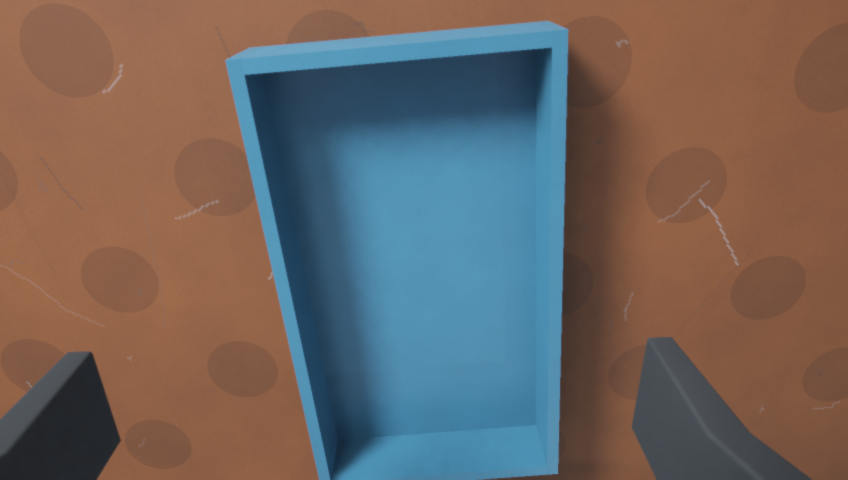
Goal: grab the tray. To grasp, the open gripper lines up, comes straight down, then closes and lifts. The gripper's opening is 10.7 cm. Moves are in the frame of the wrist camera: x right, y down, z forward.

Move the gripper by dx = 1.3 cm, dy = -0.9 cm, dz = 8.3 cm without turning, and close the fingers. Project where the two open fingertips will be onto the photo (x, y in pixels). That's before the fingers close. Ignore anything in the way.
(276, 307) and (586, 300)

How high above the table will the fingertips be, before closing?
0.6 cm

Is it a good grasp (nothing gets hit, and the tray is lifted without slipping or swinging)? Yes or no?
Yes

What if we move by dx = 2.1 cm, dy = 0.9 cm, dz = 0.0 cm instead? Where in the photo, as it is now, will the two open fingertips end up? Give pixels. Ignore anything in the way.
(212, 444) and (742, 430)

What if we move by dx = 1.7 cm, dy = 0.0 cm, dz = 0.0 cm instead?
(192, 398) and (723, 385)
